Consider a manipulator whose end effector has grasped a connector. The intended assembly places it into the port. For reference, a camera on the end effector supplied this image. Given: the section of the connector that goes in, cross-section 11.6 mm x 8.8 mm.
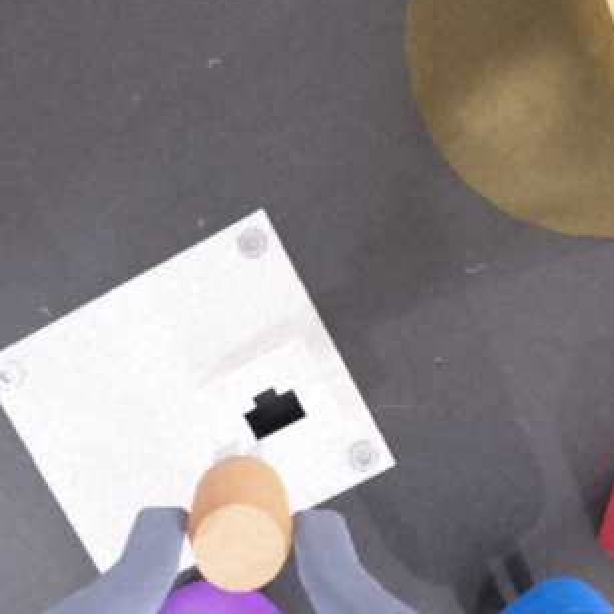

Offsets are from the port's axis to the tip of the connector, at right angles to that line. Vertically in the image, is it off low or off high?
Low
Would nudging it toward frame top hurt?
No
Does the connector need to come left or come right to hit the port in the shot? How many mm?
Right, 7 mm
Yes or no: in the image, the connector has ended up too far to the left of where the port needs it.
Yes
